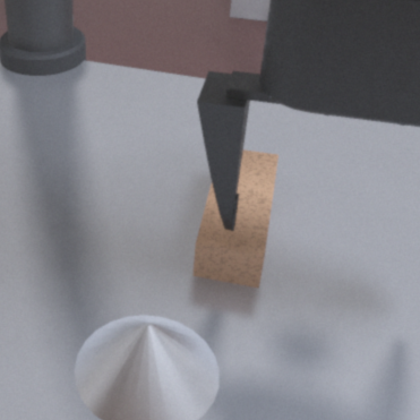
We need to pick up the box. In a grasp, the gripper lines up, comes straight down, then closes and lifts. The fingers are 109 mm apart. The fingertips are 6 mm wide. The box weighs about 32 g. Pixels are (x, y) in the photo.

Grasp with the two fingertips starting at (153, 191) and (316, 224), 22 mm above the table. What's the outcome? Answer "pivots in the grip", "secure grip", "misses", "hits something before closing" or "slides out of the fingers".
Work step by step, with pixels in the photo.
Way in: clear.
The fingers overlap it by 6 mm from their tips.
Width at the pads: 41 mm
Once gripped, the pads press on it head-on.
Weight: about 32 g
Center of mass: (238, 211), 7 mm horizontally from the middle of where it's gripped
The pads can hold that.
Answer: secure grip
